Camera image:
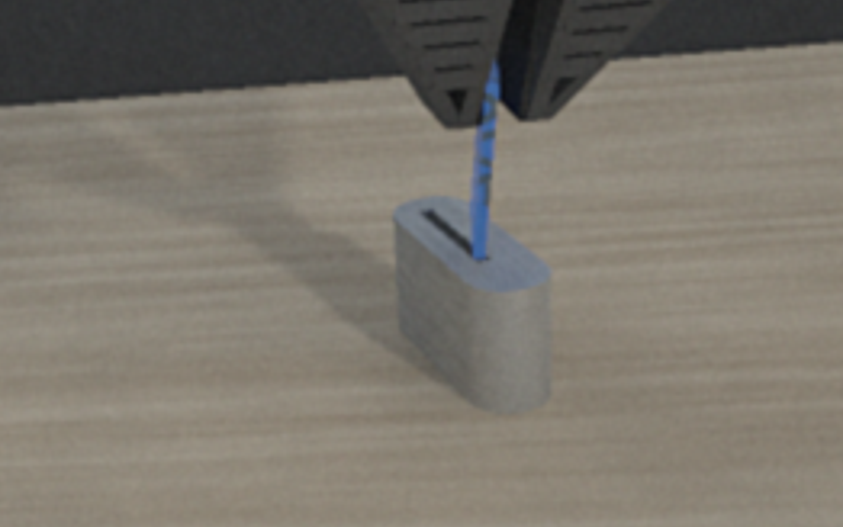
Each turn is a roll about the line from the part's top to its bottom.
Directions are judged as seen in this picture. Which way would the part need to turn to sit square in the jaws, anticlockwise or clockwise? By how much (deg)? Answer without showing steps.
24 degrees anticlockwise
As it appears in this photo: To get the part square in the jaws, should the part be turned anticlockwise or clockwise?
anticlockwise
